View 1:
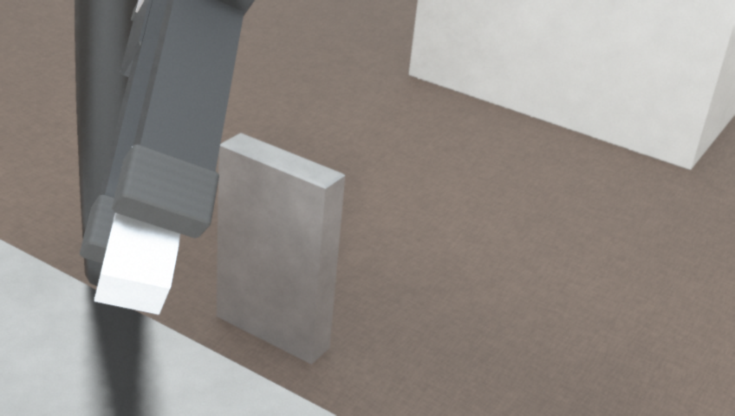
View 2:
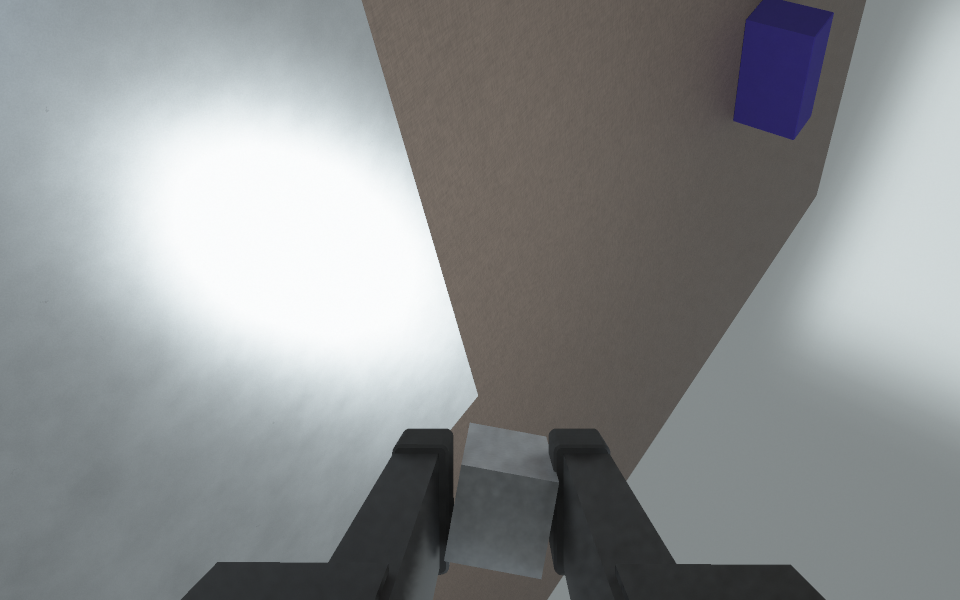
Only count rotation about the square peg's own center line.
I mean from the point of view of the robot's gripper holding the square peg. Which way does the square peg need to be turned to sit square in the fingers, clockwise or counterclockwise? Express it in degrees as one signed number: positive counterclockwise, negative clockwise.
10
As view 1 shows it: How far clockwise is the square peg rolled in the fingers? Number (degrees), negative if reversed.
-10
